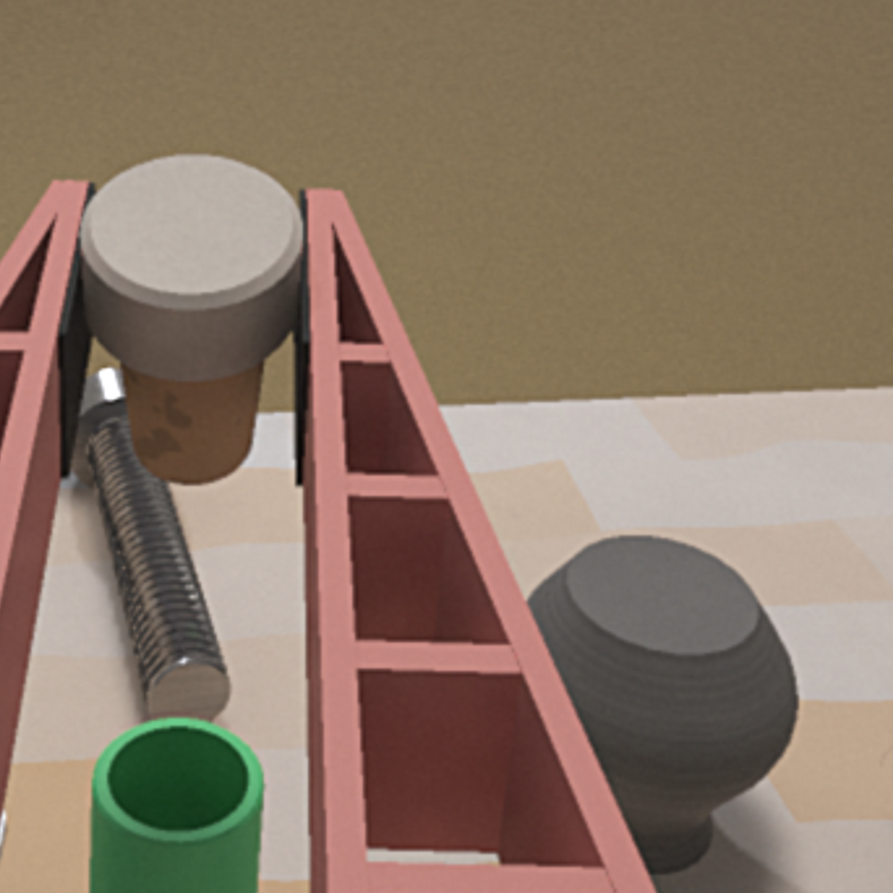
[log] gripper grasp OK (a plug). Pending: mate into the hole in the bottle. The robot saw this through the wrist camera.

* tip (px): (192,435)
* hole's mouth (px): (178,776)
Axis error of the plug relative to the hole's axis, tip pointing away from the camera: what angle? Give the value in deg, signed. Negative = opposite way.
19
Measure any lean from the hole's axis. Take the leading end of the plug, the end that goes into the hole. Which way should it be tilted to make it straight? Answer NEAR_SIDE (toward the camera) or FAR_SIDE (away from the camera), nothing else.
NEAR_SIDE
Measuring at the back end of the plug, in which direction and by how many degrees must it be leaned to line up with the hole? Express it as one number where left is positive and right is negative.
-2°
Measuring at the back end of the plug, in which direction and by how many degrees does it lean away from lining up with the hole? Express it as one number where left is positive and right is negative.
+2°
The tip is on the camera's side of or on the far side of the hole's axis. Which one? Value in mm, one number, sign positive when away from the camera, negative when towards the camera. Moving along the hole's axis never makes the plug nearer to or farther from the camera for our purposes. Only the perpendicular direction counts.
5
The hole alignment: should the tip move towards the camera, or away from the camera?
towards
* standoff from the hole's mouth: 39 mm
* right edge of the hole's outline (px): (249,778)
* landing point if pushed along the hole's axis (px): (179,742)
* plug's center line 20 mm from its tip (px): (192,299)
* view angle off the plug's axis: 40°
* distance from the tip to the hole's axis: 5 mm
